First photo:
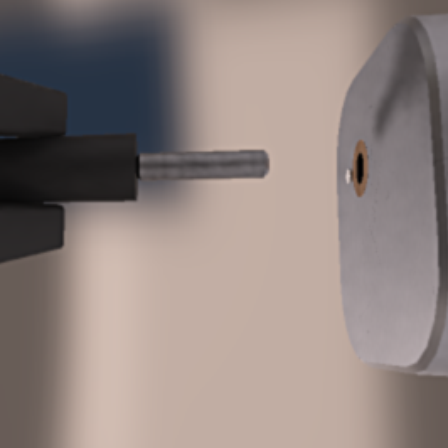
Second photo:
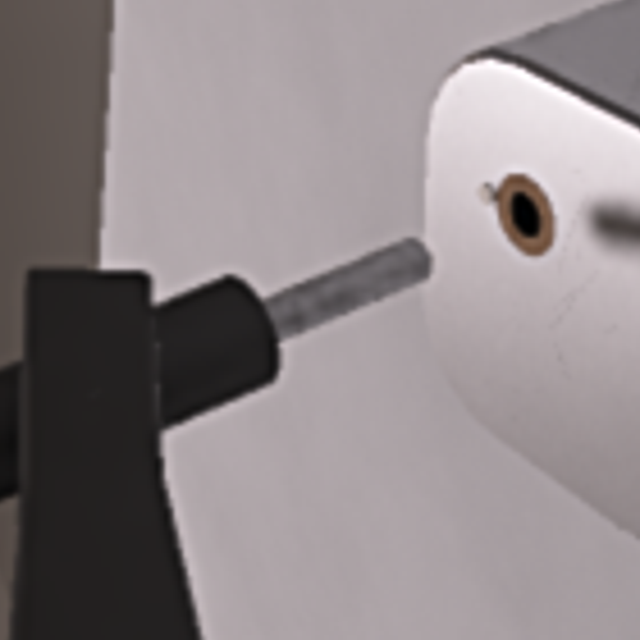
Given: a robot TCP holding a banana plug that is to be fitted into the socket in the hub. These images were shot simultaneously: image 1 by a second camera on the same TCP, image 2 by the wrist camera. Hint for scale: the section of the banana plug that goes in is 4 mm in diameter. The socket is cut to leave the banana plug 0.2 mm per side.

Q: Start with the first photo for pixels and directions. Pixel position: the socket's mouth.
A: [360, 168]

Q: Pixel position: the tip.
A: [268, 163]

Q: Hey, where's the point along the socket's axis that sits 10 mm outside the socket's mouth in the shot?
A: [281, 168]

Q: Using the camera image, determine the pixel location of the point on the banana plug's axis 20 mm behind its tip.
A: [122, 167]

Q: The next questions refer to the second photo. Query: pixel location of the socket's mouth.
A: [525, 215]

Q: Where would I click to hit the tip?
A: [422, 256]

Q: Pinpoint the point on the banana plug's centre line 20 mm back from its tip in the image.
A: [226, 339]

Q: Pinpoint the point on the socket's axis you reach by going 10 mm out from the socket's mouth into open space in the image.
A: [435, 252]

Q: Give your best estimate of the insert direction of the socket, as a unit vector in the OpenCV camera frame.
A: [0.87, -0.37, 0.32]

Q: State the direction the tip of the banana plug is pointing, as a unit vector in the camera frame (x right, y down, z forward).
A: [0.88, -0.38, 0.29]

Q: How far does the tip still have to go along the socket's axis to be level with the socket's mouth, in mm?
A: 11.9 mm

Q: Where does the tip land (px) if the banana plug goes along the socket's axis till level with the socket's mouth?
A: [530, 212]

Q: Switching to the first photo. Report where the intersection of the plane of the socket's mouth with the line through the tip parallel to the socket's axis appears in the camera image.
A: [361, 163]

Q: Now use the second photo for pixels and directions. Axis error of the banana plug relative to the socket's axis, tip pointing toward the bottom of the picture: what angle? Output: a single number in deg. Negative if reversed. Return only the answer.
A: -1

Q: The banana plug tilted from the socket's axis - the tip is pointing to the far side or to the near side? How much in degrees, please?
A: 1° to the near side

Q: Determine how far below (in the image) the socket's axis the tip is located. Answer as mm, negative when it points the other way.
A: -0.1

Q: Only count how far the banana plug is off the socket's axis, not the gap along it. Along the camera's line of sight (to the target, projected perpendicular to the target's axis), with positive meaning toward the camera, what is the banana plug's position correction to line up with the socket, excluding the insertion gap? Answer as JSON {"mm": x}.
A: {"mm": -0.8}
